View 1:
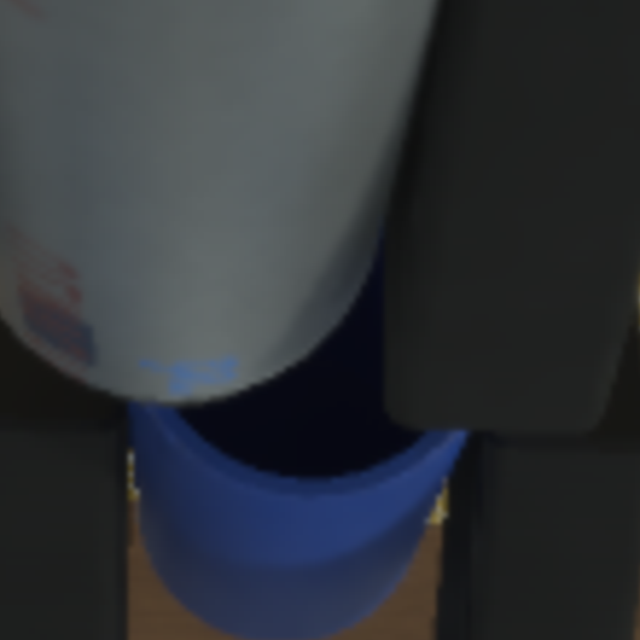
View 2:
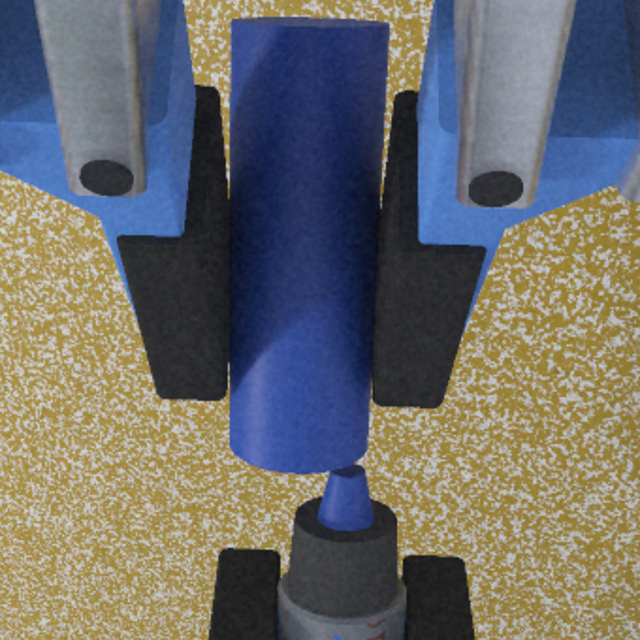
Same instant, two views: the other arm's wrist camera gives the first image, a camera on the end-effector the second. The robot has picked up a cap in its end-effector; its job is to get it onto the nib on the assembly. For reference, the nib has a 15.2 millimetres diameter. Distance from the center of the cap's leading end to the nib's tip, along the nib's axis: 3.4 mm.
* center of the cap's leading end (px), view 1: (310, 316)
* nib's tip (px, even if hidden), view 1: (172, 292)
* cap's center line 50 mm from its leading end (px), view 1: (281, 495)
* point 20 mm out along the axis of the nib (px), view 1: (173, 380)
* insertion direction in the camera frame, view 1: [-0.02, -0.18, -0.98]
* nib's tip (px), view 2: (348, 470)
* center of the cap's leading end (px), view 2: (298, 445)
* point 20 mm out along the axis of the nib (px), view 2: (354, 324)
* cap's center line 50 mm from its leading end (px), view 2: (309, 42)
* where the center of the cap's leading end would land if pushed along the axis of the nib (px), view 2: (297, 468)
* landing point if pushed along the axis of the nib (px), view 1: (313, 300)

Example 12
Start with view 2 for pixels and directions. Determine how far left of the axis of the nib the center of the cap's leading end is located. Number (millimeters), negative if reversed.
6.6

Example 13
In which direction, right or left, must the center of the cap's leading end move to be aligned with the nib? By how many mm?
right, 6.6 mm

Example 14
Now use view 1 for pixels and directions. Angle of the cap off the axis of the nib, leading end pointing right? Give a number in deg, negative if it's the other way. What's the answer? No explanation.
0

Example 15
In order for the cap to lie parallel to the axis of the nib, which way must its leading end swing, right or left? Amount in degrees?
0°
